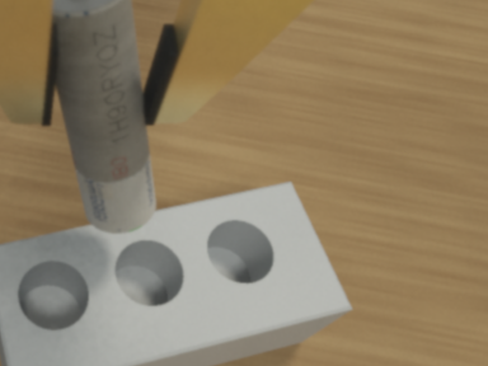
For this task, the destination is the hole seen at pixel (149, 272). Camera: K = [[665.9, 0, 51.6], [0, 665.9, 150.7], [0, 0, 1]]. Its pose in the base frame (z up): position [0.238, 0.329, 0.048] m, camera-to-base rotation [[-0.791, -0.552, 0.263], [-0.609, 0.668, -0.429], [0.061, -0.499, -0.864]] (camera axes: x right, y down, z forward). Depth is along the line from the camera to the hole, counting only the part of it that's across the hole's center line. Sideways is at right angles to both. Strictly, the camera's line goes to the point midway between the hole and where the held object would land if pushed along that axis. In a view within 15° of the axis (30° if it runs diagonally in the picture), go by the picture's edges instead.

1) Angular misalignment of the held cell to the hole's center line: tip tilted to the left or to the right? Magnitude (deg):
20 degrees right

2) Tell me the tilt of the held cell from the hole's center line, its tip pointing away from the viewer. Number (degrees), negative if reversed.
-9

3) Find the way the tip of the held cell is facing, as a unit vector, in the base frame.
[-0.36, 0.07, -0.93]

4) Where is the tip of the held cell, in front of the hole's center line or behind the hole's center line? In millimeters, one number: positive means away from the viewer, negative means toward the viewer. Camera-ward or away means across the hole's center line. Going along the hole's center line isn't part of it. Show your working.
Tip at [120, 207], hole at [149, 272]
Gap along the axis ≈ 19.4 mm
Pushed straight in, it lands at [107, 243]
Its miss has a component of 8.2 px away from the viewer
Scale that way ≈ 4.13 px/mm
Offset = 8.2 / 4.13 = 2.0 mm
So: 2.0

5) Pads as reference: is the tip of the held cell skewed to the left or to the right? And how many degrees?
13 degrees right

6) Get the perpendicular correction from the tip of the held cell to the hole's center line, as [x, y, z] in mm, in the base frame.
[-11.2, -0.4, 0.0]

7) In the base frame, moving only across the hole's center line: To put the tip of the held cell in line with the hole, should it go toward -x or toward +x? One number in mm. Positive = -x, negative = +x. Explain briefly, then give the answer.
Move to the right ≈ 11.0 mm, along [-0.98, -0.21, 0.00]
Move away from the viewer ≈ -2.0 mm, along [0.21, -0.98, 0.00]
x: 11.0 × -0.98 + -2.0 × 0.21 = -11.2 mm
So: 11.2

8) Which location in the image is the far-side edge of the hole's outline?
[161, 243]

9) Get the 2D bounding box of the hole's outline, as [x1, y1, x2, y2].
[115, 240, 183, 306]

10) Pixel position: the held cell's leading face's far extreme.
[134, 182]

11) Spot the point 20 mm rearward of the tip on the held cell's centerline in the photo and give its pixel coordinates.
[107, 134]

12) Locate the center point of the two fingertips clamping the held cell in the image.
[96, 112]

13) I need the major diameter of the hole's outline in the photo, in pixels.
71

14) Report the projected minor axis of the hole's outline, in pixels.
64

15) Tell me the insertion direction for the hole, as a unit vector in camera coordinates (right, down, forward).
[-0.06, 0.50, 0.86]

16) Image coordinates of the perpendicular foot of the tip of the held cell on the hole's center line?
[167, 238]

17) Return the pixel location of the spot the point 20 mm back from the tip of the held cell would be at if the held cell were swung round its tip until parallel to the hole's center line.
[137, 158]
